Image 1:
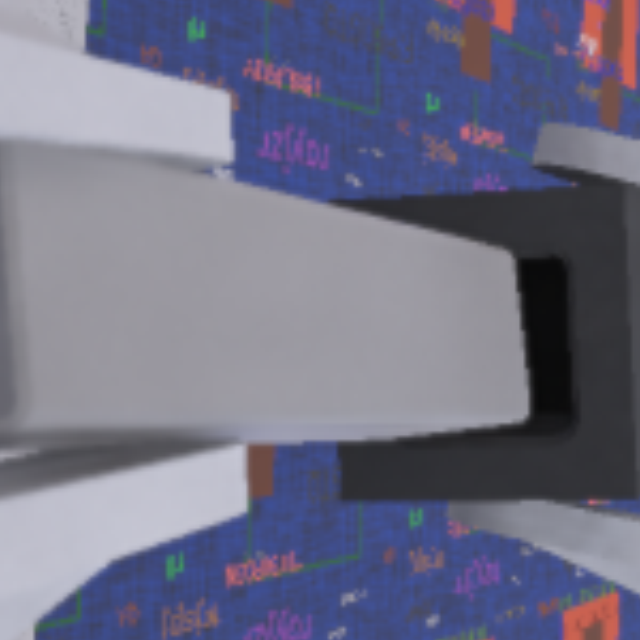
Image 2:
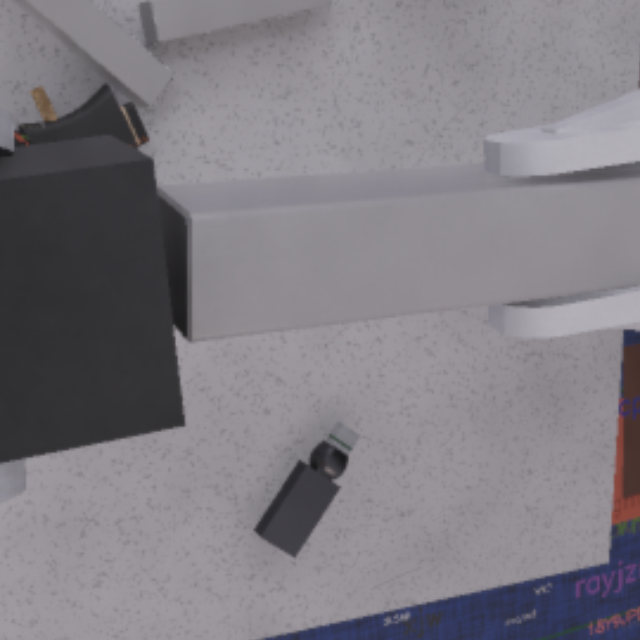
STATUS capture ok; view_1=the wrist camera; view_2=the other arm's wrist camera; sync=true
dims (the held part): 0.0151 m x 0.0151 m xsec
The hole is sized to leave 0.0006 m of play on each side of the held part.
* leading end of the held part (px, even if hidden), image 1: [442, 344]
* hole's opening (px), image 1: [478, 346]
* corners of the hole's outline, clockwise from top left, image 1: [388, 259], [563, 250], [571, 436], [396, 439]
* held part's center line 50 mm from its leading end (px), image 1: [110, 312]
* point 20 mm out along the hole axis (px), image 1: [400, 358]
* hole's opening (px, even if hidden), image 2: [144, 267]
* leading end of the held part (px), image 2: [168, 262]
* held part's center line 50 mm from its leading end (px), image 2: [533, 226]
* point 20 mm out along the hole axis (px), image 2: [311, 240]
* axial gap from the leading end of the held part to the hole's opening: 3 mm
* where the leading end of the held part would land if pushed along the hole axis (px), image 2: [141, 266]
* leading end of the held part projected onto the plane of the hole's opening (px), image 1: [454, 343]

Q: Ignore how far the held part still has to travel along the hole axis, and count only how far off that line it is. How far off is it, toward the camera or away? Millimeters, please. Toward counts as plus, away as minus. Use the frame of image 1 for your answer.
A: -2 mm

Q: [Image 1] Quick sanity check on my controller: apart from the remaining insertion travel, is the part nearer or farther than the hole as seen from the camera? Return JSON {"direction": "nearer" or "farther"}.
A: {"direction": "farther"}

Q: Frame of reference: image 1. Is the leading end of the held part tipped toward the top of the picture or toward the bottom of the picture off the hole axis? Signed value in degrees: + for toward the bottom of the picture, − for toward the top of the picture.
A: 5

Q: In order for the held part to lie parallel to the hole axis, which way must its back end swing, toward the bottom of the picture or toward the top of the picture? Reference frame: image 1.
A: down

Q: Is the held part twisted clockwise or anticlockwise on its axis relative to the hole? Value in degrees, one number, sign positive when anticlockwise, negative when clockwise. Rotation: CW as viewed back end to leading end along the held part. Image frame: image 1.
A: 6

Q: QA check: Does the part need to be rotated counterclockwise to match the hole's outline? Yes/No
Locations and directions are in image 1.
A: No

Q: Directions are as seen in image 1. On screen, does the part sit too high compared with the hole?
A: Yes

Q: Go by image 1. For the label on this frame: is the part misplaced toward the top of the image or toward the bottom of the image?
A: Top

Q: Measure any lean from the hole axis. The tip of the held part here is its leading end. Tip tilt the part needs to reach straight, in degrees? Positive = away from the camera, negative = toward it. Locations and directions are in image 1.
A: +4°

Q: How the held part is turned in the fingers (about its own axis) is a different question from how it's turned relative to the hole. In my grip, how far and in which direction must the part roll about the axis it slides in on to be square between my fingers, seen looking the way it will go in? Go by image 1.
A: 6° clockwise

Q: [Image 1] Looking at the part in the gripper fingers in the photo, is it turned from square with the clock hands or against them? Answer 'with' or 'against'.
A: against

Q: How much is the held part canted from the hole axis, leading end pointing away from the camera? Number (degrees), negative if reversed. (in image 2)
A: -5

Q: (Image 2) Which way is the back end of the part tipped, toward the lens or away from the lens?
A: Away from the lens

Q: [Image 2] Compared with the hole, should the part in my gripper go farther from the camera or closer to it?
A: It should go closer to the camera.

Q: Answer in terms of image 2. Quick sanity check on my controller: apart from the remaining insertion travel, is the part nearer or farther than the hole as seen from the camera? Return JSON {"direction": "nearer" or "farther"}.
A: {"direction": "farther"}
